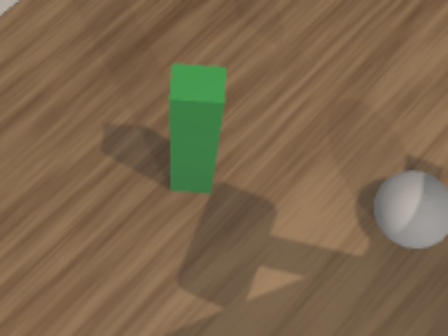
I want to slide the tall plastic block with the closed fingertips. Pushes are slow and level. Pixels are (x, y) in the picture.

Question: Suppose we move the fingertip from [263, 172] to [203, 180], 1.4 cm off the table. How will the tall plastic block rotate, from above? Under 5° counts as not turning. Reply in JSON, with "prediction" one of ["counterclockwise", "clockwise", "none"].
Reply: {"prediction": "clockwise"}
